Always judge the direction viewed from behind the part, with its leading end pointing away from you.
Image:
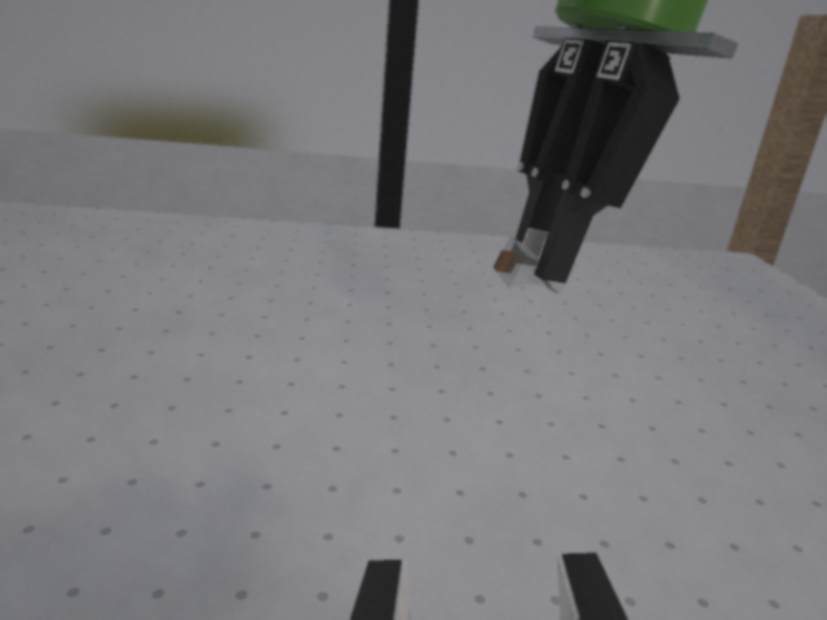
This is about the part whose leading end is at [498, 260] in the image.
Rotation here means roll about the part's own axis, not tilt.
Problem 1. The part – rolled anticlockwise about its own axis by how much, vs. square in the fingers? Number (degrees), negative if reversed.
+14
